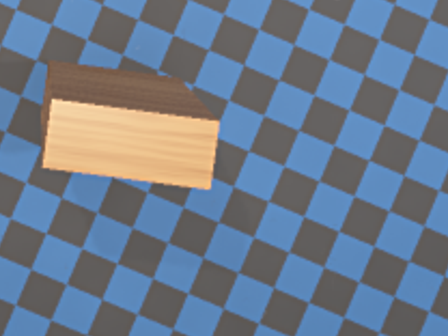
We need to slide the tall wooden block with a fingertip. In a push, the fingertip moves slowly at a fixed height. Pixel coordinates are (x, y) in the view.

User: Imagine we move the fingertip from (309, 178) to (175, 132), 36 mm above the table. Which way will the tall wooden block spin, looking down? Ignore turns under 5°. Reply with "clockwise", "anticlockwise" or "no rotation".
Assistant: no rotation
